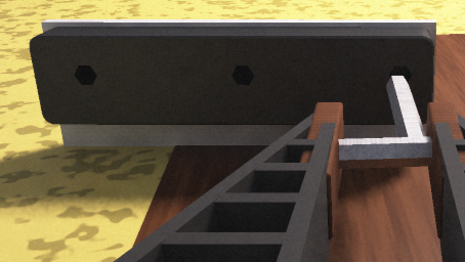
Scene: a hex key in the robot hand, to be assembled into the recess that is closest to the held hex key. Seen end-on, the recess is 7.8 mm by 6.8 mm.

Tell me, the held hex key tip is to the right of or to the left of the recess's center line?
left
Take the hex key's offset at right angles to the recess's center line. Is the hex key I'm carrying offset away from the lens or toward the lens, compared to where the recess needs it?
It's offset toward the lens.
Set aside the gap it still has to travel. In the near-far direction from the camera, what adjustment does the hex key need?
Move it farther from the camera.
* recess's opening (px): (400, 75)
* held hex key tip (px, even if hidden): (397, 84)
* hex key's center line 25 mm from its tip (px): (405, 112)
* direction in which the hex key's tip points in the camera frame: [-0.07, -0.35, 0.94]
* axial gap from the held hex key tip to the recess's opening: 16.3 mm
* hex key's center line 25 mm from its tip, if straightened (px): (398, 112)
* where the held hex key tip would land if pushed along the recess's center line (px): (396, 70)
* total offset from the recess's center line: 2.3 mm
